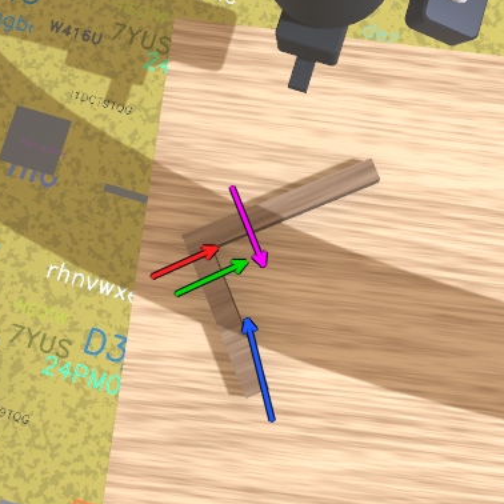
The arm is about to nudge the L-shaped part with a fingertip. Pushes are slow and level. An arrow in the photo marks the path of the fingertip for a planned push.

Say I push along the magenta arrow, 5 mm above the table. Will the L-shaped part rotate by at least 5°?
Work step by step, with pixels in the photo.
The push goes from (232, 187) to (263, 264).
In the photo, it goes mostly down.
The center of mass is at (259, 256).
The push's line passes through the center of mass.
Pushing down, through the center of mass, slides it with almost no turn.
Answer: No
